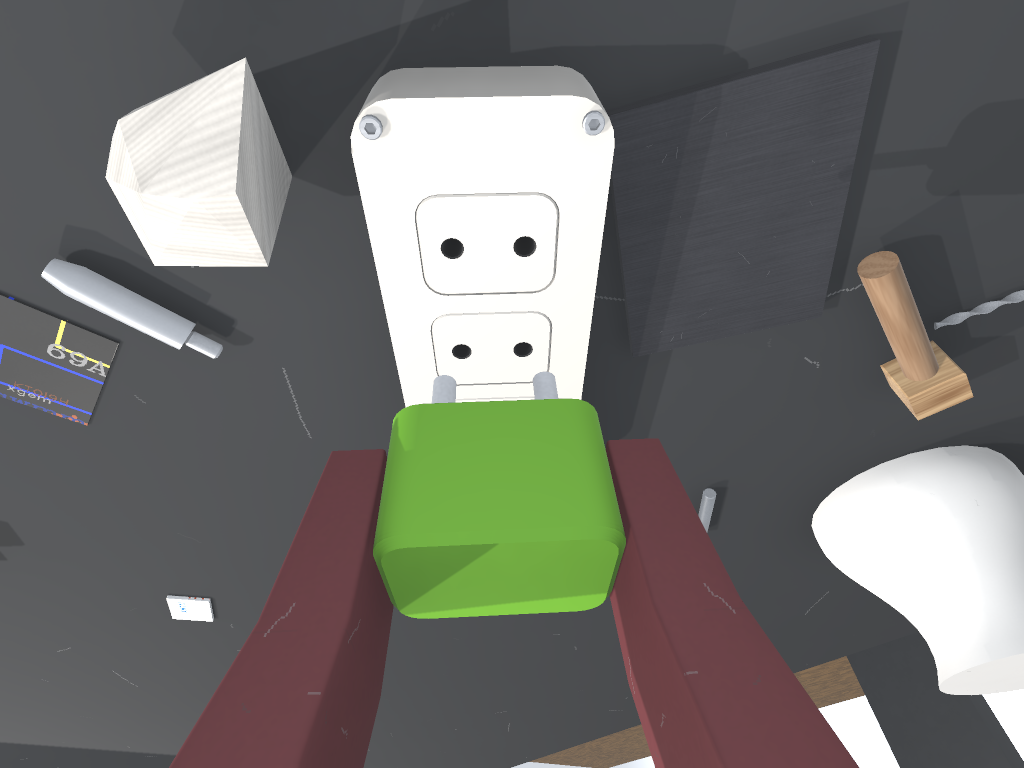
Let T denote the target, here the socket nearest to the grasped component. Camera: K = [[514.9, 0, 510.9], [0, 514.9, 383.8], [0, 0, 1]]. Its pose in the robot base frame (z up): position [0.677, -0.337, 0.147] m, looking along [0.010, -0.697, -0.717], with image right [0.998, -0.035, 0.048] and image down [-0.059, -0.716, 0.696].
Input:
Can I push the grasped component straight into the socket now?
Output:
Yes. It's lined up and straight, so push it straight in.
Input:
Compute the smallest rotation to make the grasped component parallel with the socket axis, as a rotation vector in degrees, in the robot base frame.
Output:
[0, 0, 0]
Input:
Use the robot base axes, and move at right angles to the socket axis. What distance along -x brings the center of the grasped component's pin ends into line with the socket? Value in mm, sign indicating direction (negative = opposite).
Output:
0.3
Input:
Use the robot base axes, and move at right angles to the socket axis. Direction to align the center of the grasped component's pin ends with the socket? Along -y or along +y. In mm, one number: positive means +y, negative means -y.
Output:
0.1
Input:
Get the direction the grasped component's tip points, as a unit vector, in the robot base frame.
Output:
[0.00, 0.00, -1.00]
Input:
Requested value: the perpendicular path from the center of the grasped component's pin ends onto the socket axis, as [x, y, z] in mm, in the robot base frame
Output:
[-0.3, 0.1, 0.0]
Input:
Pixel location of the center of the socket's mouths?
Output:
[488, 247]
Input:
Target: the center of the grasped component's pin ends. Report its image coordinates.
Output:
[494, 379]
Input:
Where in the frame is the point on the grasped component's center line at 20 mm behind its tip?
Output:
[497, 463]
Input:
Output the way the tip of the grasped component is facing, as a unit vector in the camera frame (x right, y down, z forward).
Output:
[-0.05, -0.69, 0.72]
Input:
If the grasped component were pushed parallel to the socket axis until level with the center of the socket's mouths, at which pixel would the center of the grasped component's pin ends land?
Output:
[489, 247]
